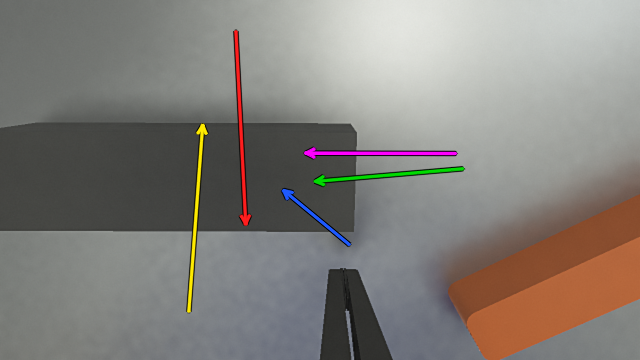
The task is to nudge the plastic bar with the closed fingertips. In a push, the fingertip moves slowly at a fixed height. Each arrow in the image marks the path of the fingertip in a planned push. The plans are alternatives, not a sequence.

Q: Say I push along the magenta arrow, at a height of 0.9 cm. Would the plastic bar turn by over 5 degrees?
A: No

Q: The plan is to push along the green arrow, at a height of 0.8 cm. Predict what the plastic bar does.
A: It slides along with almost no turn.
